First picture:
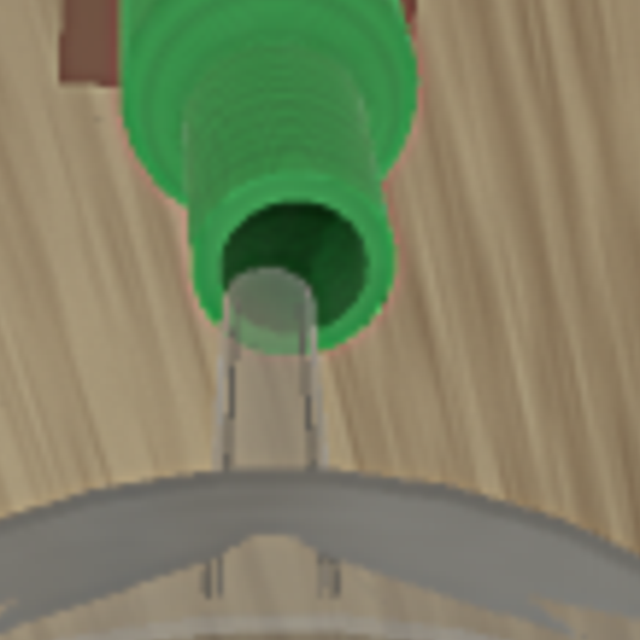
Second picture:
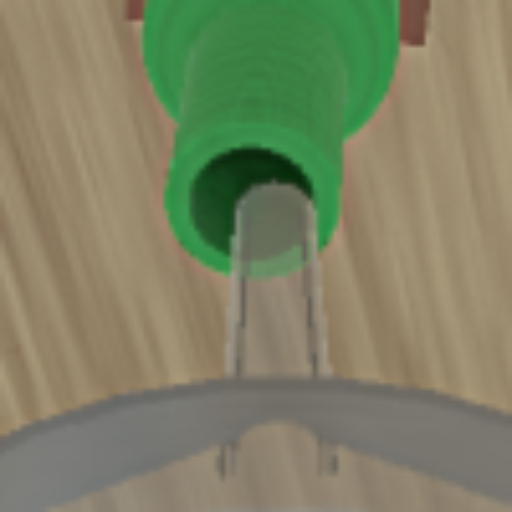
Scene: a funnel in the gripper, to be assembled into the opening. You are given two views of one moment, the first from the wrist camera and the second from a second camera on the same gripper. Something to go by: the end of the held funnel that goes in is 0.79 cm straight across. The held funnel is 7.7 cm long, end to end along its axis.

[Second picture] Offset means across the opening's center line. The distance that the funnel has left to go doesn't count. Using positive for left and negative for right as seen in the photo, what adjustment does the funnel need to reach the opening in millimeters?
+1.9 mm

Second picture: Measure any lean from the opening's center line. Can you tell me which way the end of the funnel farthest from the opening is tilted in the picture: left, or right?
Right

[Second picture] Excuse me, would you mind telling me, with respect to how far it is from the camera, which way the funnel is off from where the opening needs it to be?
Too near the camera

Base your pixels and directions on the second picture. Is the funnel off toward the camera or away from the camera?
toward the camera
